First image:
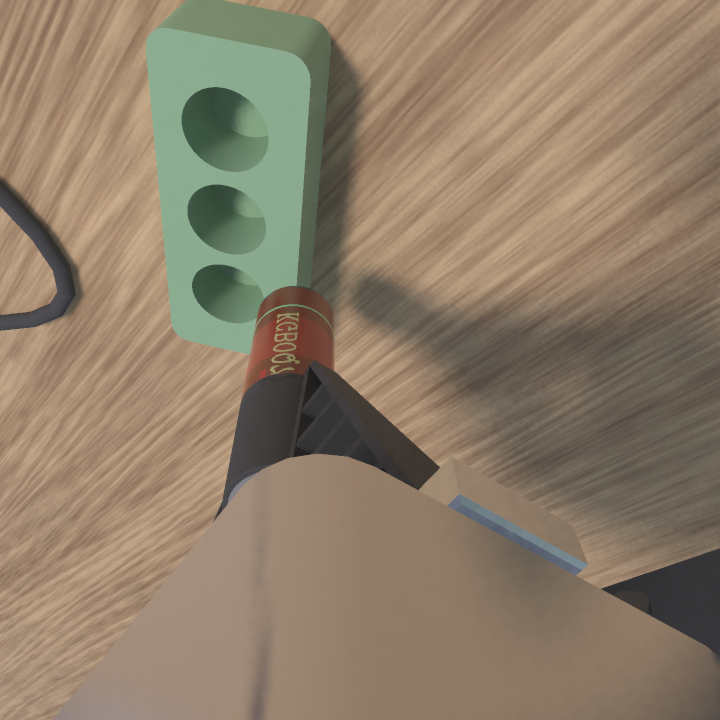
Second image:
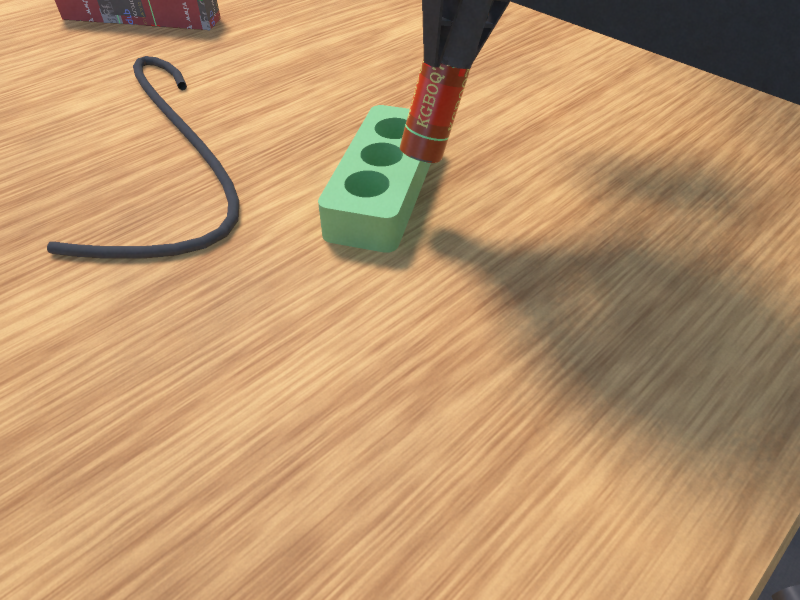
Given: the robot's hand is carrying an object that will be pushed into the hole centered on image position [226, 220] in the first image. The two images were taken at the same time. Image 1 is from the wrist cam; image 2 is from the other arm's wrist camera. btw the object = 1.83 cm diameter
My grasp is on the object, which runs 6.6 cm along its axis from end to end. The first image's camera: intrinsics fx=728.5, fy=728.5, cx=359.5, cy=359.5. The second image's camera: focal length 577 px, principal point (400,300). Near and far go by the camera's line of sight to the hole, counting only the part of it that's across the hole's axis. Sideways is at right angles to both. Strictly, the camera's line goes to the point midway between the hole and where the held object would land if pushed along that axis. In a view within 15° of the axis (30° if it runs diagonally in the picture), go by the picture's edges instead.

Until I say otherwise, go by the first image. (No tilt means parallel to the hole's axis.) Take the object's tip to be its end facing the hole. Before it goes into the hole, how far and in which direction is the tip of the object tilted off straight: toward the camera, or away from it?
17.3° away from the camera
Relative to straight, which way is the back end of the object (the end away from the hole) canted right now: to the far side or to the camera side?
Camera side
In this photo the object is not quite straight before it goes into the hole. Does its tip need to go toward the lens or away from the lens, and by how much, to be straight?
Toward the lens, 17.3°
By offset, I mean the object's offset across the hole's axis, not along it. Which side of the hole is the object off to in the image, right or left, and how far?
Right, 24.6 mm
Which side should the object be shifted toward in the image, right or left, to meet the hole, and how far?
Left, 24.6 mm
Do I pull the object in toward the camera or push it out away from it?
Pull it in toward the camera, 7.1 mm.
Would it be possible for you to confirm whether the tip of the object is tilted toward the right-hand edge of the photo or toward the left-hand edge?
It is tilted toward the left-hand edge.
